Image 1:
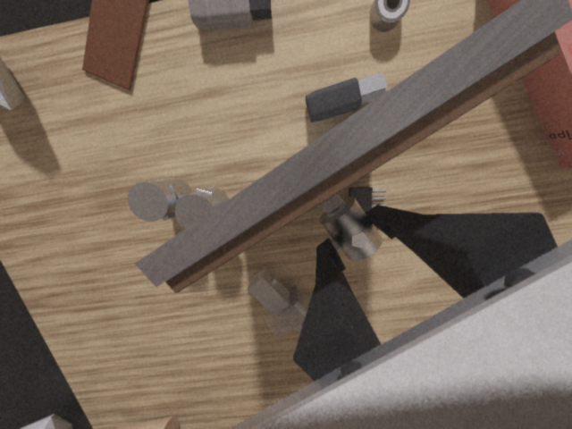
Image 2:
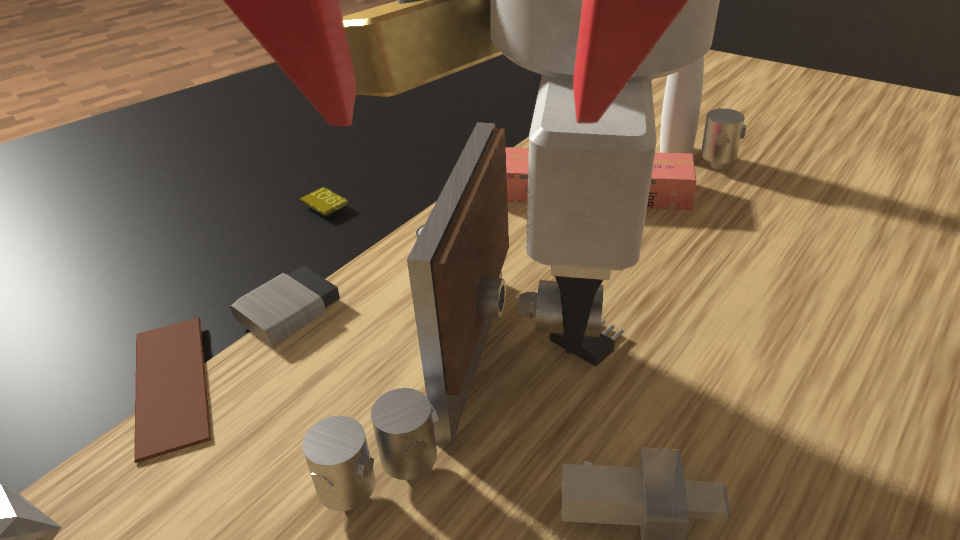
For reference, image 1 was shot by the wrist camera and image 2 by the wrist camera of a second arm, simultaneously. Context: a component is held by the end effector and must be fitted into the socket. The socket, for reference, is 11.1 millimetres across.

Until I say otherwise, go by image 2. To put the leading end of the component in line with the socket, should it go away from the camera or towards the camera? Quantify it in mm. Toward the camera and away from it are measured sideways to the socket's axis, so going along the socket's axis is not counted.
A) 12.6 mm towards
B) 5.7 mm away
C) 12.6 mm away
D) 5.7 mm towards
A
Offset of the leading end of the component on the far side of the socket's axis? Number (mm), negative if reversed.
12.6
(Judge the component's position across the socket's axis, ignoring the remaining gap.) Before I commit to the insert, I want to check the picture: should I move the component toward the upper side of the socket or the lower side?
Move it toward the upper side in the picture.
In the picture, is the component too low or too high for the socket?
It's too low in the picture.
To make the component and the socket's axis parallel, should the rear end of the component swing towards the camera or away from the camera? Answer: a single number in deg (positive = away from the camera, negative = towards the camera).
-5
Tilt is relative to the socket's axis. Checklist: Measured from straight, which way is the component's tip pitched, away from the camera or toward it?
The tip is pitched 5° toward the camera.
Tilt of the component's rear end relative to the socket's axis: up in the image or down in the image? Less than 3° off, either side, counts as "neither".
neither
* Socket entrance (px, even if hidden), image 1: (309, 202)
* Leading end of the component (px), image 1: (327, 198)
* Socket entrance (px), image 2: (501, 298)
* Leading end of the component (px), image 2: (519, 304)
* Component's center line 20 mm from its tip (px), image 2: (567, 308)
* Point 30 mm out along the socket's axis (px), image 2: (576, 306)
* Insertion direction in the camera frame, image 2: [-0.97, -0.10, 0.21]
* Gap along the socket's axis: 5.2 mm
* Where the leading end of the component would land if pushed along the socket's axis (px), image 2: (506, 302)
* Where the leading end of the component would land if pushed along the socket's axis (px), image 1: (322, 189)
